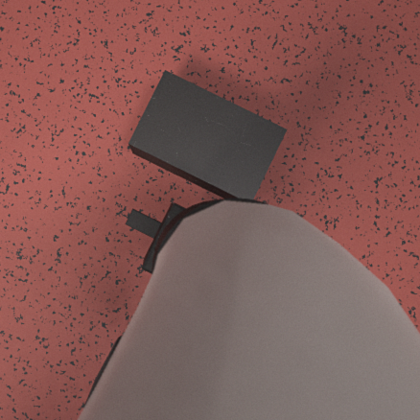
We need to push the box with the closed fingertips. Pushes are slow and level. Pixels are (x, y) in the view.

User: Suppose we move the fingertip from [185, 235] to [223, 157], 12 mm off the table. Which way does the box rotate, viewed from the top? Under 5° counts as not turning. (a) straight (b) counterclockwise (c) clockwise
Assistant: b
